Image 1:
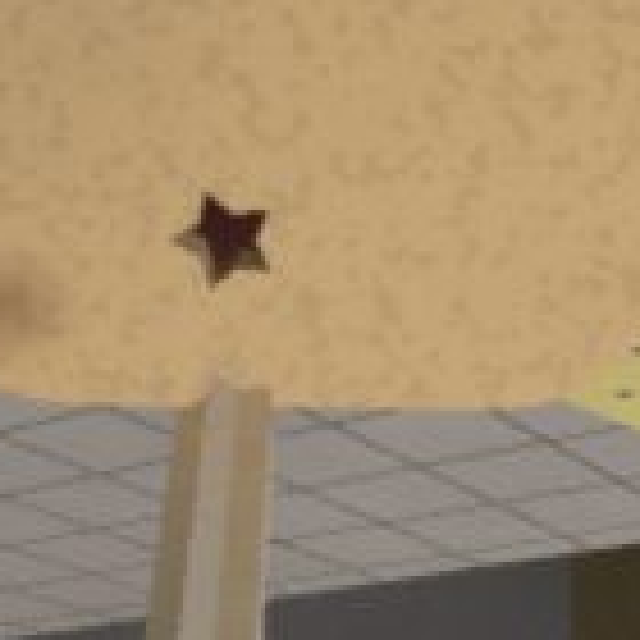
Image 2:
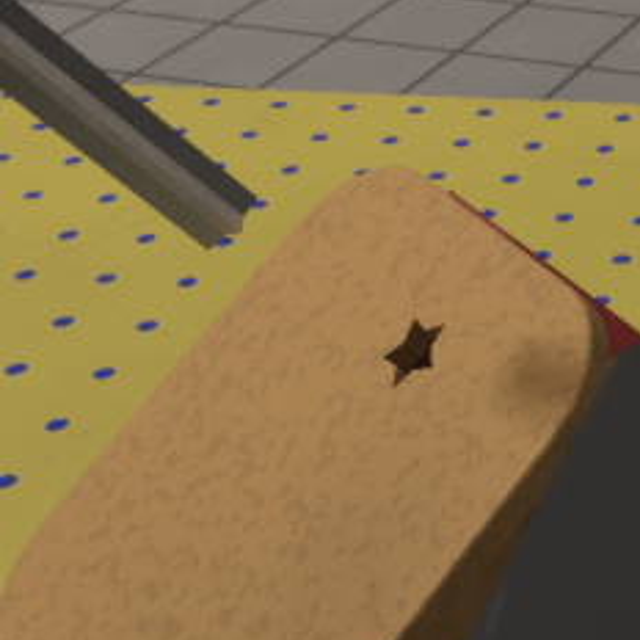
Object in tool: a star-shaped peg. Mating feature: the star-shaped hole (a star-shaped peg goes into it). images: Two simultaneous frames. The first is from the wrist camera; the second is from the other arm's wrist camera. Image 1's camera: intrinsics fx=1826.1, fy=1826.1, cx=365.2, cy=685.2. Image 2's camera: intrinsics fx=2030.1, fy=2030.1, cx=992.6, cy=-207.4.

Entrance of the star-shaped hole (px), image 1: [224, 240]
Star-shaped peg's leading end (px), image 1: [230, 412]
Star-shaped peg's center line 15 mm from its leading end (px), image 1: [219, 518]
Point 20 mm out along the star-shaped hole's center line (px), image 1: [202, 340]
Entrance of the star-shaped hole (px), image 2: [413, 350]
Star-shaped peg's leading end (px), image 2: [229, 220]
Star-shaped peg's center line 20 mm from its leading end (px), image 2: [116, 130]
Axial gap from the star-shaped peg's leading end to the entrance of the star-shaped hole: 33.1 mm
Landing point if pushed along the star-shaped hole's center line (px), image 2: [399, 342]
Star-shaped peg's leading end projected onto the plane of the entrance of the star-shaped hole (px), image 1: [263, 237]
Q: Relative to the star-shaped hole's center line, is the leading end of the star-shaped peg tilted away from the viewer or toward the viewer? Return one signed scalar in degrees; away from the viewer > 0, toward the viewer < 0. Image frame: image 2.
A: -2
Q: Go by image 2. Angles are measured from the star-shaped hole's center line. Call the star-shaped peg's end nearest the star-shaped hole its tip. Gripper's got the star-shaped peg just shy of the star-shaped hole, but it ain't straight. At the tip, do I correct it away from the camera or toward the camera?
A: Away
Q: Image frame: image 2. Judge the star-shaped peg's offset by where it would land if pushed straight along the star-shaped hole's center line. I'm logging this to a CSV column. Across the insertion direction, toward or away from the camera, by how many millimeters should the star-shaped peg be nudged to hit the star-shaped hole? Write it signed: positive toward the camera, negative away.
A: 3.9
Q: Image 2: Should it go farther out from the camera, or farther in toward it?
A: Farther in toward the camera, 3.9 mm.
